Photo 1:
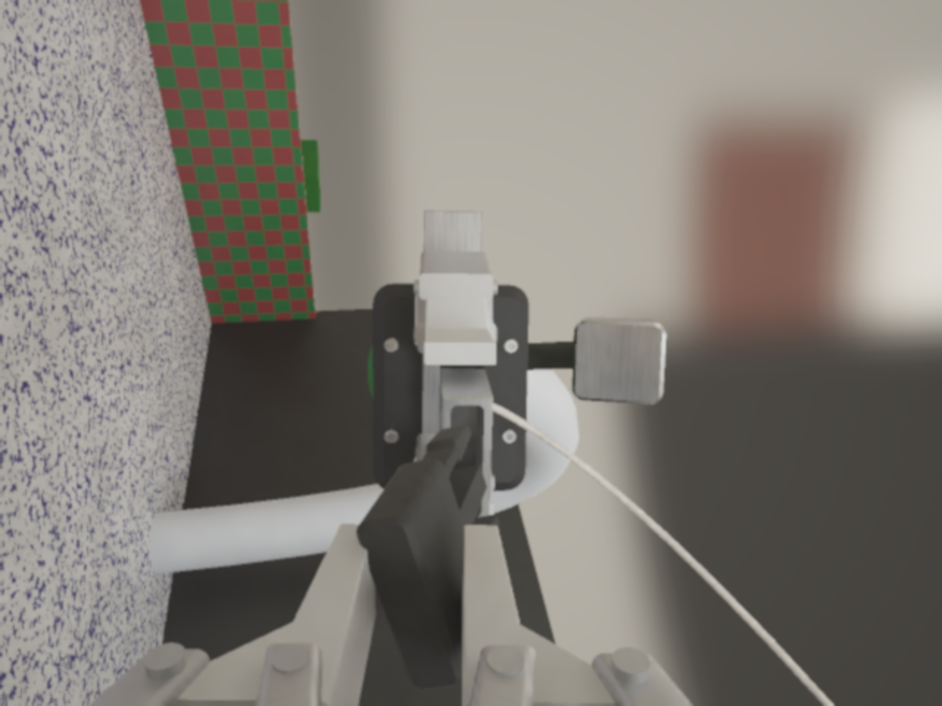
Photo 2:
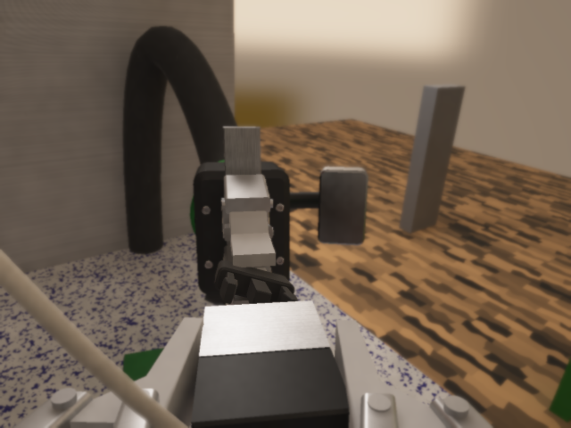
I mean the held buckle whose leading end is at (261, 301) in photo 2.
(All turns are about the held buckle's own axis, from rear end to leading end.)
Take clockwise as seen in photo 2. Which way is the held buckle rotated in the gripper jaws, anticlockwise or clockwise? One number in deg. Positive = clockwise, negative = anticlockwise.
18
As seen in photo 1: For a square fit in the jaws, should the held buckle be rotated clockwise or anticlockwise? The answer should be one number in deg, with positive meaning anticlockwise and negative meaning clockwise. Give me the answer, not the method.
-18
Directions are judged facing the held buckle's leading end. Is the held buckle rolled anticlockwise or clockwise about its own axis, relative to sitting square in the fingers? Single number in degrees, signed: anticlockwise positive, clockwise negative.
-18
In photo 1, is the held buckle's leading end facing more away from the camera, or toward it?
Away
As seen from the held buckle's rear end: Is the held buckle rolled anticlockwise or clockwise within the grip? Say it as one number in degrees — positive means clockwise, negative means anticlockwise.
-18
